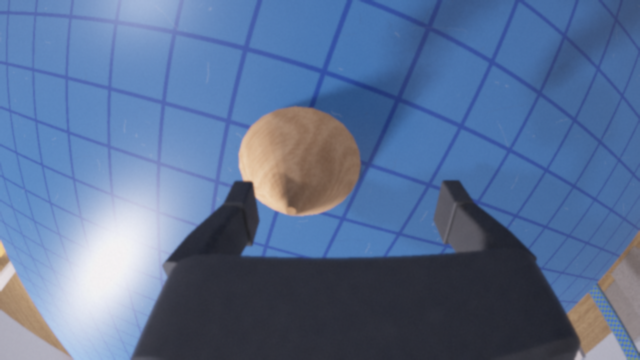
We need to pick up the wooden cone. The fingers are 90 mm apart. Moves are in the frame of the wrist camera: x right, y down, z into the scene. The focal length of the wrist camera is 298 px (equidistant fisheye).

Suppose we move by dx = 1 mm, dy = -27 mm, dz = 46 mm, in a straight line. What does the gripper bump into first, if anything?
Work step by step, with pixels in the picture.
Path of the gripper's tip: (348, 202) to (343, 153)
Height above the table: 50 mm to -4 mm
After 21 mm, a finger hits the wooden cone at (265, 191).
Answer: The wooden cone

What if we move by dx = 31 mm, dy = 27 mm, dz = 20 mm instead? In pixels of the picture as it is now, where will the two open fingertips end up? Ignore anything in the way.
(320, 246) and (469, 241)
